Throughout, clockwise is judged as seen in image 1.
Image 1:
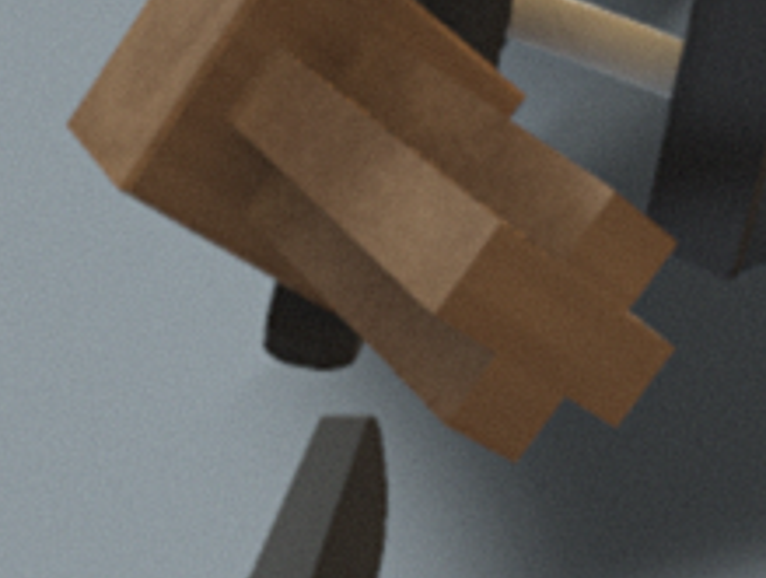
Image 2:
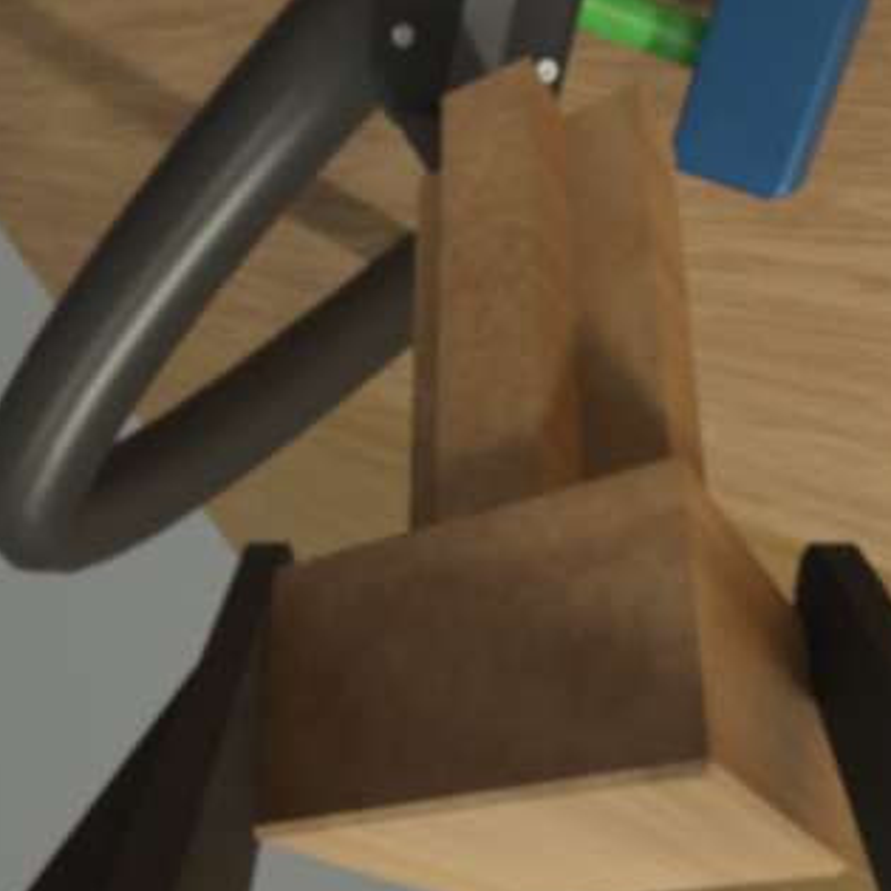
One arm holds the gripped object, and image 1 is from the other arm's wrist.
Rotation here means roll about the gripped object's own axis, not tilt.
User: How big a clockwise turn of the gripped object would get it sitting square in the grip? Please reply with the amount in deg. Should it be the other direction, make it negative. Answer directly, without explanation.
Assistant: -30
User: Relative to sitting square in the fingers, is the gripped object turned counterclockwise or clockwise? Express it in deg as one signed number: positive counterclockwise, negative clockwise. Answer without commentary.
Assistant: -30
